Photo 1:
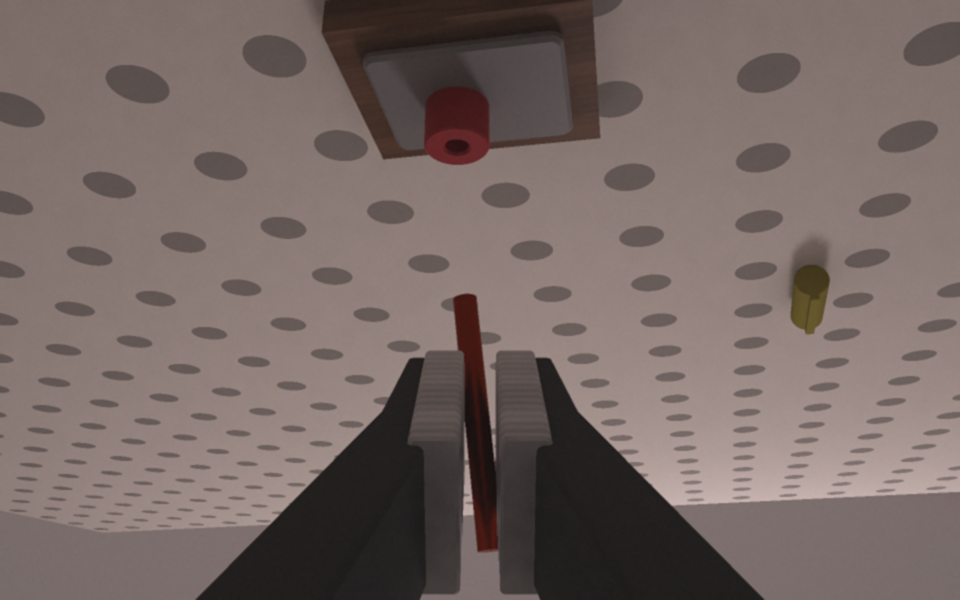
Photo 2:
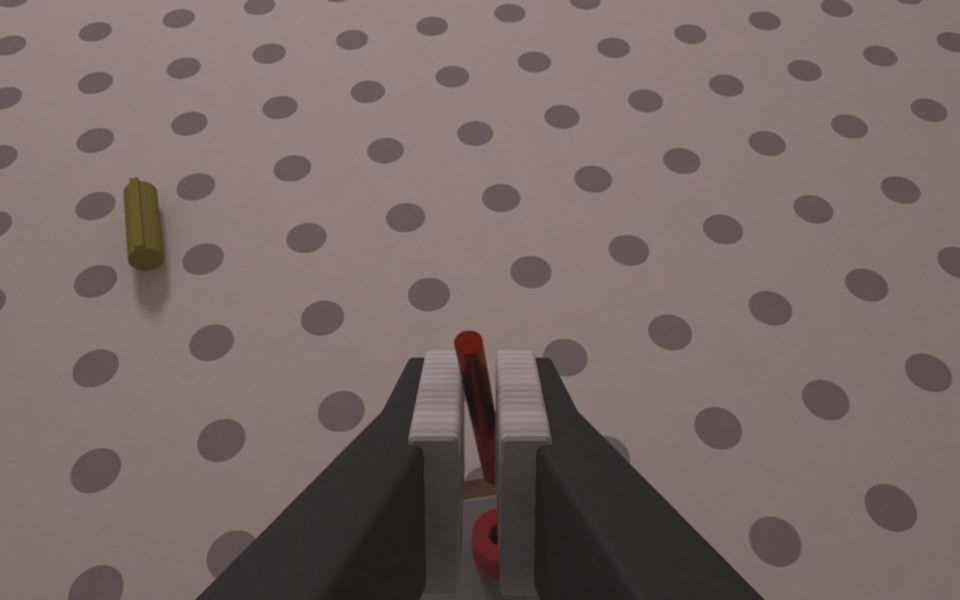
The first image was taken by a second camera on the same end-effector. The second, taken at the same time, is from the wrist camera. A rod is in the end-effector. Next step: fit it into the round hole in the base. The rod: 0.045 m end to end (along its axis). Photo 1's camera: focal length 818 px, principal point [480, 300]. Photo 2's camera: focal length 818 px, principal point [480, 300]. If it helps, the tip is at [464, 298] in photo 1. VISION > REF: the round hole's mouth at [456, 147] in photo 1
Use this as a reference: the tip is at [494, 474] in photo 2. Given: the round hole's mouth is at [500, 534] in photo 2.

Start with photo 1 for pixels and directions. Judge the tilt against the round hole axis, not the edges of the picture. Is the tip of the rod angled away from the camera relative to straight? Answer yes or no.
no

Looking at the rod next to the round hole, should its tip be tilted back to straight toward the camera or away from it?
Its tip should be tilted back away from the camera.

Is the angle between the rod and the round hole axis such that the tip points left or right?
left

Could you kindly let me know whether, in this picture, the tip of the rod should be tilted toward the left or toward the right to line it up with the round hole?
The tip should be tilted toward the right.
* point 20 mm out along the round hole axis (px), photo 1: [455, 234]
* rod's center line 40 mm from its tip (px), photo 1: [487, 518]
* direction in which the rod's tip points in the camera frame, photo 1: [-0.10, -0.92, 0.38]
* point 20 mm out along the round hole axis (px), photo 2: [502, 500]
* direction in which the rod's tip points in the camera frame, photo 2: [0.10, 0.61, 0.78]
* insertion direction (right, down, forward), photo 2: [0.00, 0.59, 0.81]
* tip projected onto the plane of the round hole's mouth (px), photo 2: [492, 535]
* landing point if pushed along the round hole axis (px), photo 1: [466, 147]

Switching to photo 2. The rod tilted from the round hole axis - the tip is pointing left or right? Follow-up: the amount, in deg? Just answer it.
right, 6°
